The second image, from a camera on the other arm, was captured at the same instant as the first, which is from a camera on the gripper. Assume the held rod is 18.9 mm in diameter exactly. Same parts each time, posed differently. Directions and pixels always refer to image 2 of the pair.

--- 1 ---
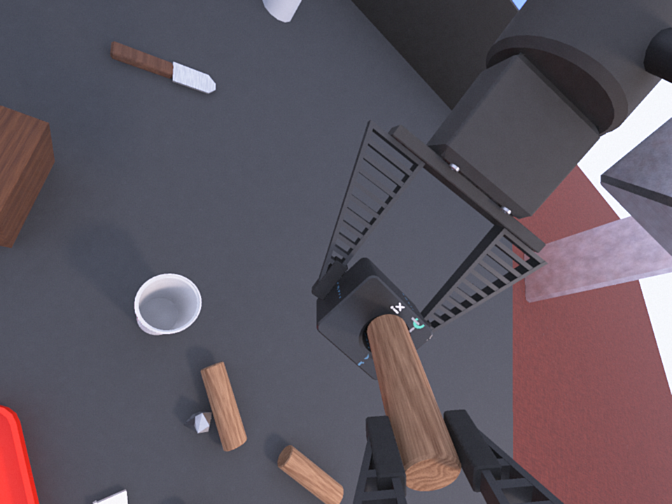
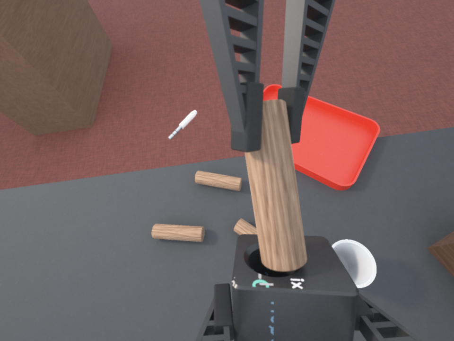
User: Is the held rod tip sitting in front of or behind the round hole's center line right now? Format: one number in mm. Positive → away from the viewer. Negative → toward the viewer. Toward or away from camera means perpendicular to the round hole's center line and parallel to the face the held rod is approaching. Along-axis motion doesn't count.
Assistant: -4
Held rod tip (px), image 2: [283, 260]
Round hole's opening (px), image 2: [272, 257]
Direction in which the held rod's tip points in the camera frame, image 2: [0.16, 0.98, 0.08]

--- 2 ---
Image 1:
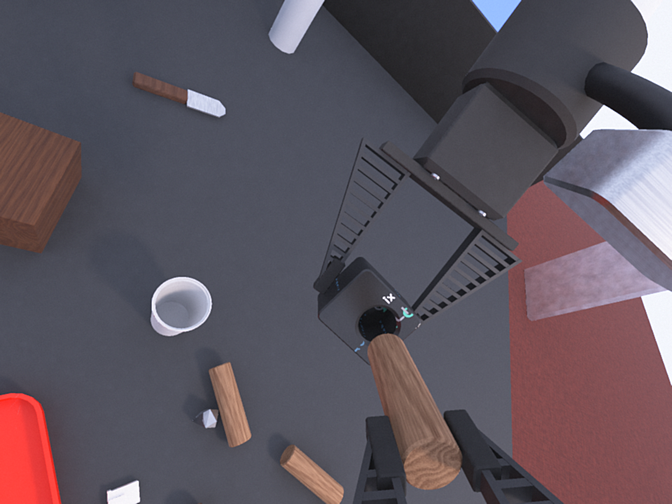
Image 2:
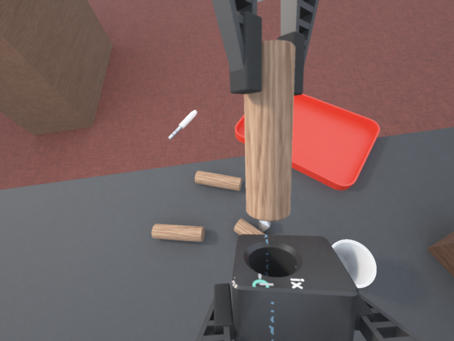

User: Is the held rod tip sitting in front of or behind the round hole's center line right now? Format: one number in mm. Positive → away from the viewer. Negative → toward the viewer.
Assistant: +2
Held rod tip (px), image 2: [267, 212]
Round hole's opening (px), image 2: [272, 257]
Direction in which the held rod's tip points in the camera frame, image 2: [0.04, 0.97, 0.22]
